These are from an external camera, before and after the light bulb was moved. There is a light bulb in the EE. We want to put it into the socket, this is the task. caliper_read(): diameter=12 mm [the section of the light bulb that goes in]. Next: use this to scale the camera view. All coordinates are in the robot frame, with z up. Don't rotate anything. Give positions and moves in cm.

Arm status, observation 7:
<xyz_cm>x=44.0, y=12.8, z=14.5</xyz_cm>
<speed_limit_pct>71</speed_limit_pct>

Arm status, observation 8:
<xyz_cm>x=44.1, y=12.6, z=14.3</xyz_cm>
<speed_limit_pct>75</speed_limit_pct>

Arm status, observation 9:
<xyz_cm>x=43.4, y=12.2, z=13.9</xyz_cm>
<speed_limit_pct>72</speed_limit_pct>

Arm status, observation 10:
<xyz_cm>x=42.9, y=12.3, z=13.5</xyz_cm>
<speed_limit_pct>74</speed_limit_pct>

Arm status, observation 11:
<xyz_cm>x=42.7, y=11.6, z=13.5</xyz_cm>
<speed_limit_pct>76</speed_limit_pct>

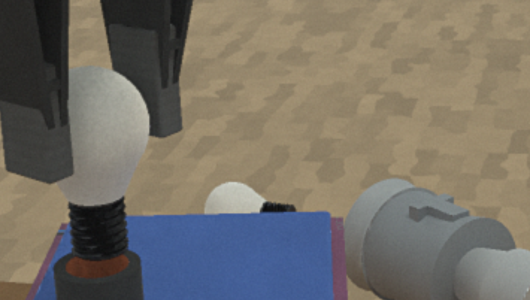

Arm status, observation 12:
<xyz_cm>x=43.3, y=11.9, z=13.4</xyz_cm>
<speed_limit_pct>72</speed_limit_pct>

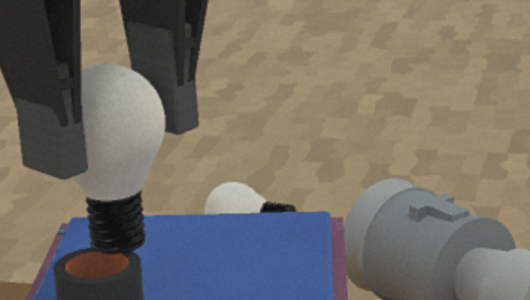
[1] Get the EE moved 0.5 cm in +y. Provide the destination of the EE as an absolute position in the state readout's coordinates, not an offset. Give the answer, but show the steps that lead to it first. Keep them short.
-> Now at x=43.3, y=11.9, z=13.4
Move by x=0.0, y=0.5, z=0.0
x: 43.3 + 0.0 = 43.3
y: 11.9 + 0.5 = 12.4
z: 13.4 + 0.0 = 13.4
Final answer: x=43.3, y=12.4, z=13.4
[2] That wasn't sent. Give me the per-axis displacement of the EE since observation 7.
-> x=-0.7, y=-0.9, z=-1.1
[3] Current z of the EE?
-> 13.4 cm
